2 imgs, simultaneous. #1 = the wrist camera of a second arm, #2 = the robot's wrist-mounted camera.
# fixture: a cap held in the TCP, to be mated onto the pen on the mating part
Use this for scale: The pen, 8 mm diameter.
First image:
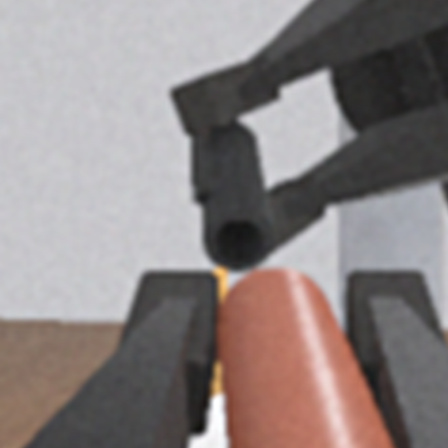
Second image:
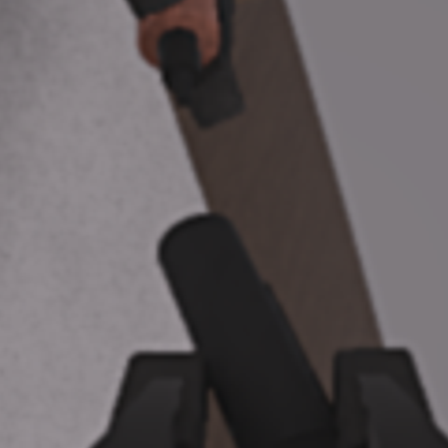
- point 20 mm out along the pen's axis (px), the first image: [256, 250]
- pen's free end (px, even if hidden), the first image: [265, 285]
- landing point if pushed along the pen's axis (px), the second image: [183, 113]
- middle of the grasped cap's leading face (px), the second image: [196, 244]

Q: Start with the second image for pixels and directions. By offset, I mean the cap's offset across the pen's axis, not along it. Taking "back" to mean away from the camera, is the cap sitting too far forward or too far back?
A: too far back

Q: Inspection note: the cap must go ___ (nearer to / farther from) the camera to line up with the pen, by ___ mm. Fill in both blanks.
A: Nearer to, 2.6 mm
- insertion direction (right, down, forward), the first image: [0.09, 0.25, -0.96]
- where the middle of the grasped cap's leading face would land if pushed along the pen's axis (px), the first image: [248, 292]

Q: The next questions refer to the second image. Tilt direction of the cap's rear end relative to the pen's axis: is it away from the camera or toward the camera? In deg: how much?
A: toward, 5 degrees

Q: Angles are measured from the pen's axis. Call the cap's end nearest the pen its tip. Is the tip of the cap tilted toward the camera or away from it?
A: away
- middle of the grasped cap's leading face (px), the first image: [238, 242]
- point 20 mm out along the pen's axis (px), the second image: [191, 185]
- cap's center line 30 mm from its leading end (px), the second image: [265, 393]

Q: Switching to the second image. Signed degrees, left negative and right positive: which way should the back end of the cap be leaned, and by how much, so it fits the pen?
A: -14°

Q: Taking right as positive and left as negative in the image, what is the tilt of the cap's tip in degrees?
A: -14°
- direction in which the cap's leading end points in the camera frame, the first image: [0.09, 0.48, -0.87]
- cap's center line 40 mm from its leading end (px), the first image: [228, 150]
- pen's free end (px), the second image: [183, 102]

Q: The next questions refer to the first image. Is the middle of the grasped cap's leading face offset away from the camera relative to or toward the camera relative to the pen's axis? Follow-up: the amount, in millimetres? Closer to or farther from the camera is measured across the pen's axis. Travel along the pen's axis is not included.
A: away, 0.5 mm
